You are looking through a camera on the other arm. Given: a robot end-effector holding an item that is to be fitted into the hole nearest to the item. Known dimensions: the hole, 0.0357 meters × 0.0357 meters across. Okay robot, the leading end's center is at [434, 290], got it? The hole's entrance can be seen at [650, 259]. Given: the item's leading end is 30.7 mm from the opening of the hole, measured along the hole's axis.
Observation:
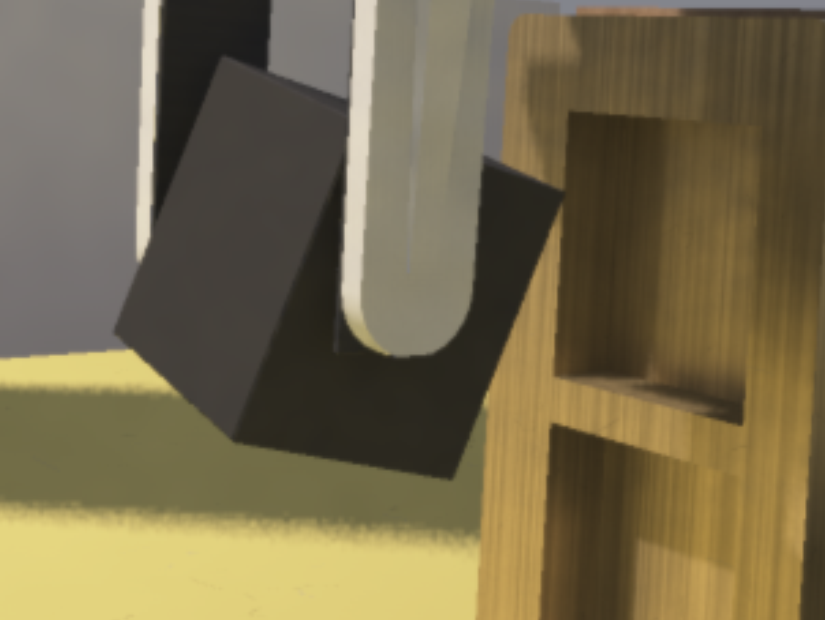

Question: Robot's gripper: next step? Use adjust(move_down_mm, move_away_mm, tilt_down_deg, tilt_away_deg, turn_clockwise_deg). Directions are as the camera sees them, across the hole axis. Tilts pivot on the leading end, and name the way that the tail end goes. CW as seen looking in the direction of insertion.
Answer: adjust(-2.5, -2.8, 15, 0, -10)
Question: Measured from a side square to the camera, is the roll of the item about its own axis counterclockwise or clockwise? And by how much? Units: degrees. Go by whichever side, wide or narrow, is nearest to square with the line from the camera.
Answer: Clockwise, 9°
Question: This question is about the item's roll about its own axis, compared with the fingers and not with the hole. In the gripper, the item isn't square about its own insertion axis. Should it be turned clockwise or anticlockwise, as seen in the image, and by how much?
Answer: anticlockwise, 11°
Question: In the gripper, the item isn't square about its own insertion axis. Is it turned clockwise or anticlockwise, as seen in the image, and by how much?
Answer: clockwise, 11°
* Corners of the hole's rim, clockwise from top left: [568, 110], [762, 126], [743, 426], [552, 377]
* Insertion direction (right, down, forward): [0.69, 0.01, 0.72]
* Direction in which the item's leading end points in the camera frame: [0.68, 0.27, 0.68]
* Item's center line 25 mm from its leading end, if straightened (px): [229, 301]
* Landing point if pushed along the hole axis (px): [636, 280]
